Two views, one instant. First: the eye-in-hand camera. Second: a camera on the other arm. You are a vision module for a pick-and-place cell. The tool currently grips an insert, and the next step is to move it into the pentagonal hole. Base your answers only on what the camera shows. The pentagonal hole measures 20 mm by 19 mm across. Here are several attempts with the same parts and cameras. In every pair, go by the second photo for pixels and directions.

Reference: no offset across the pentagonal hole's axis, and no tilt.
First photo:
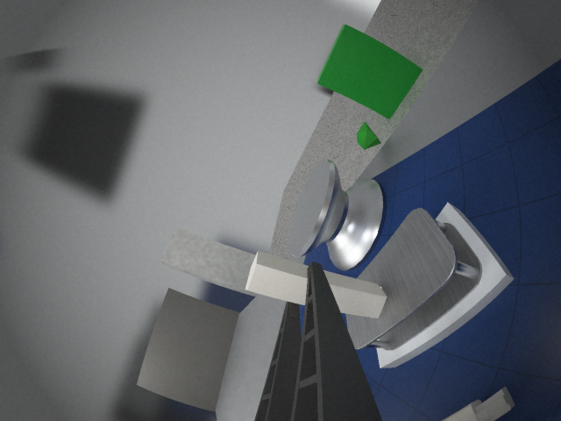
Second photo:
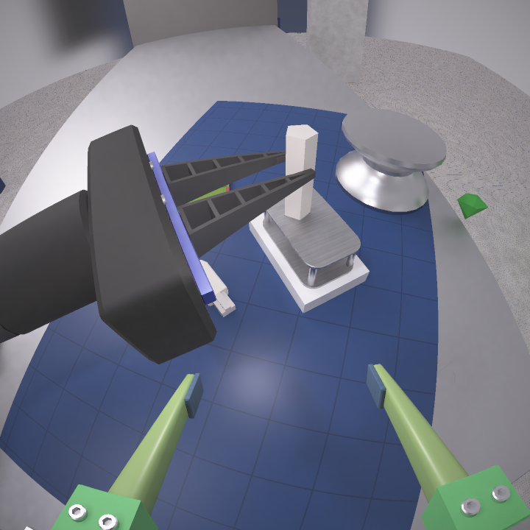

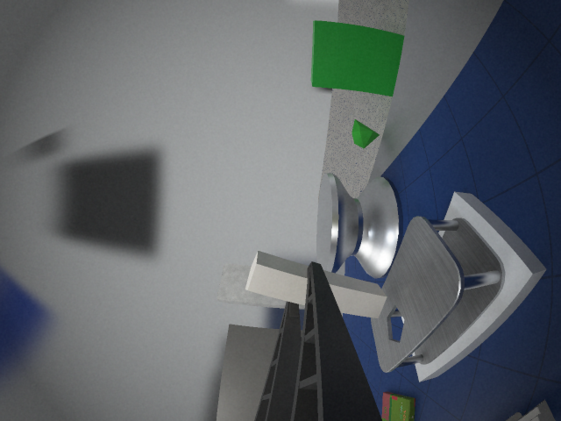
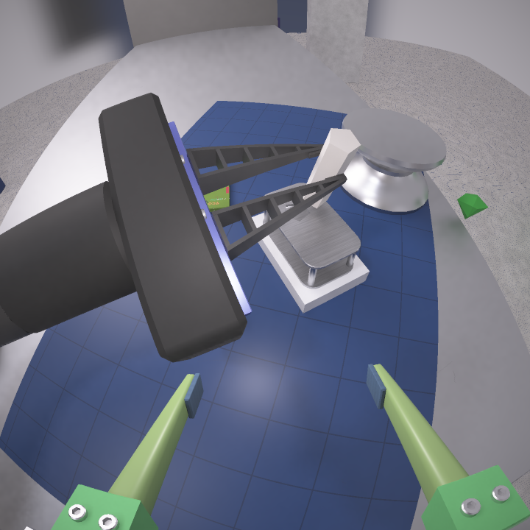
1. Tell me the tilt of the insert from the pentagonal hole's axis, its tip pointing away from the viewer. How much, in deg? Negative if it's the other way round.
16.8
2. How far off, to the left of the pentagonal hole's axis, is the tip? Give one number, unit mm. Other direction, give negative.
-12.3
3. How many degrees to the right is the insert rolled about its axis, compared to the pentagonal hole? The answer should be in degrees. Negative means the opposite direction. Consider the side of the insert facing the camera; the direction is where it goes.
-2.0
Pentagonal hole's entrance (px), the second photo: [296, 211]
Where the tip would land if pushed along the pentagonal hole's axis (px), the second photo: [313, 203]
